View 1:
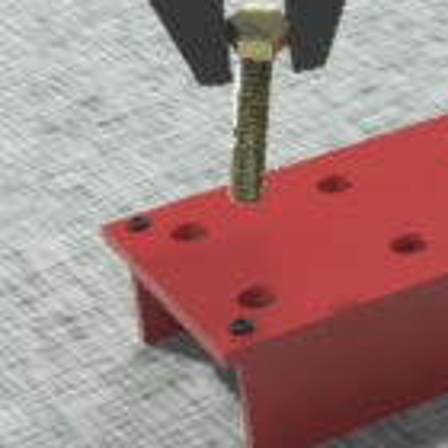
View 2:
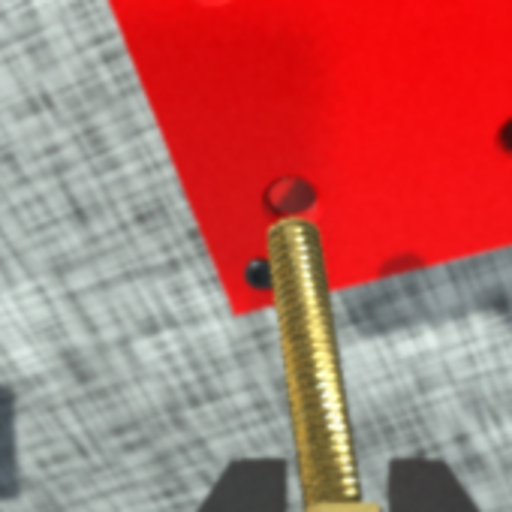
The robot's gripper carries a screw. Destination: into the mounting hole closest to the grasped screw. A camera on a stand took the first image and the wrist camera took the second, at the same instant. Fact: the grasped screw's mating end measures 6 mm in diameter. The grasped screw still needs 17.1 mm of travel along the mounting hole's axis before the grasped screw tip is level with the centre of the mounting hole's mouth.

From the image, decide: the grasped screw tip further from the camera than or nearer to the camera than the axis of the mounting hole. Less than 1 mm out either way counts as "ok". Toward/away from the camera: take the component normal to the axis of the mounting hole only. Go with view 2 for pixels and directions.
nearer
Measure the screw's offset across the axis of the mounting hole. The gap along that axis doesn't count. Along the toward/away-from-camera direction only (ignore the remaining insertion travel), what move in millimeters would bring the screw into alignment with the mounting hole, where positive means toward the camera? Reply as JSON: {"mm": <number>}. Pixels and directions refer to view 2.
{"mm": -5.6}
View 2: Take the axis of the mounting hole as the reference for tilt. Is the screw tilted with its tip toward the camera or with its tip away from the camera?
It's tilted 20° with its tip toward the camera.
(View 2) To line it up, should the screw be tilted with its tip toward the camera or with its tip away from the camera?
Tilt it 20° with its tip away from the camera.
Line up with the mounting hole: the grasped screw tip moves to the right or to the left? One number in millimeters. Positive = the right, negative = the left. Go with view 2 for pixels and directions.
-0.2
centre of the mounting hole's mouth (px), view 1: (258, 297)
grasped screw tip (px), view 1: (245, 194)
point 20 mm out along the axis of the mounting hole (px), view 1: (244, 193)
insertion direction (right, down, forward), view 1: [0.07, 0.94, 0.32]
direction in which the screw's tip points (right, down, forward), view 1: [-0.16, 0.80, 0.58]
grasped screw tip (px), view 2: (293, 234)
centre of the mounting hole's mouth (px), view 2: (292, 203)
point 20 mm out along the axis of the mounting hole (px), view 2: (288, 291)
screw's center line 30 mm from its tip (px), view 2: (328, 474)
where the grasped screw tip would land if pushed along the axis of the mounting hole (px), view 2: (296, 163)
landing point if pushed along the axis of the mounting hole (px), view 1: (257, 281)
